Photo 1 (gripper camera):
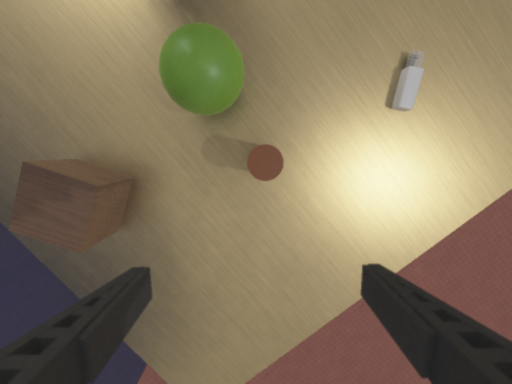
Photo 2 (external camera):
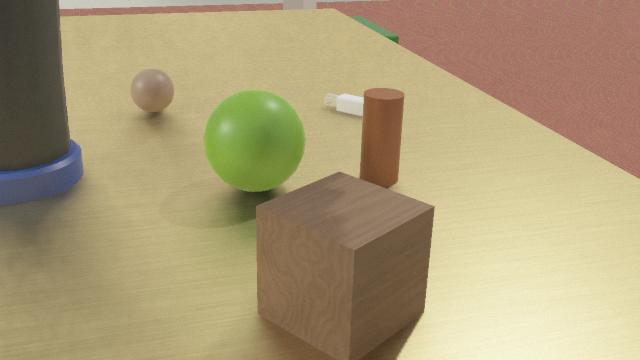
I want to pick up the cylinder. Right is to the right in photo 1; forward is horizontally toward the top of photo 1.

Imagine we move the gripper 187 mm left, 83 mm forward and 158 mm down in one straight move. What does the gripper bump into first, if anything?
Nothing

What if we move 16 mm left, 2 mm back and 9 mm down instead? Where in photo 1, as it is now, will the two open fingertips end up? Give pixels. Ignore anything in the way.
(120, 276) and (310, 274)

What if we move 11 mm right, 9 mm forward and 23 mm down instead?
(196, 237) and (366, 235)

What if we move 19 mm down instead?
(169, 260) and (343, 257)
